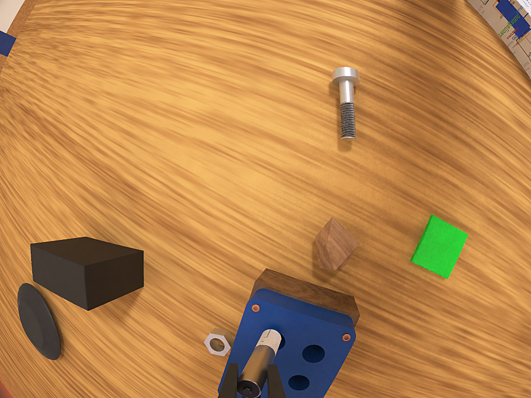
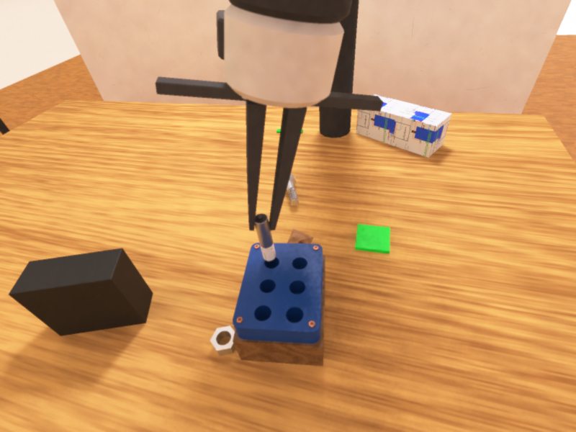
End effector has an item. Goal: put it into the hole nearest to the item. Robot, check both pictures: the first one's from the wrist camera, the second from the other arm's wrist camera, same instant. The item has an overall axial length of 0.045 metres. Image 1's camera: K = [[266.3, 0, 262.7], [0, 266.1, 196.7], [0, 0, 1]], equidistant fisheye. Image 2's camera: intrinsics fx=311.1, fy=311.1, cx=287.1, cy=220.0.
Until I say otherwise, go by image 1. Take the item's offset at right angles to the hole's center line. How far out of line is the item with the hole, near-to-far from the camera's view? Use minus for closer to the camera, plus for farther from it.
-4 mm
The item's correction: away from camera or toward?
Away from the camera.
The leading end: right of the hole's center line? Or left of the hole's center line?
Left
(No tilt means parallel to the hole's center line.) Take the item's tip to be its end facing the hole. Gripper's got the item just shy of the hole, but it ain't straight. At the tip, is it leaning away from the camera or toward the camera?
Toward
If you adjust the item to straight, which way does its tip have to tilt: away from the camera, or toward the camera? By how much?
Away from the camera, 2 degrees
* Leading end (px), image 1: (271, 337)
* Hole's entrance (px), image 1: (274, 341)
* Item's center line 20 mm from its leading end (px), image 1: (262, 357)
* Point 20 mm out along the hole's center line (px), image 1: (266, 360)
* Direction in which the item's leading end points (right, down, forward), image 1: [0.24, -0.01, 0.97]
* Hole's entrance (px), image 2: (271, 262)
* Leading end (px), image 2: (269, 256)
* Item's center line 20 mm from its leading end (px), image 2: (265, 240)
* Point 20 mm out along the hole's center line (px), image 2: (268, 246)
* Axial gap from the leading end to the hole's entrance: 3 mm
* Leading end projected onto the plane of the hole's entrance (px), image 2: (270, 258)
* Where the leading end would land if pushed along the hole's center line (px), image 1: (272, 334)
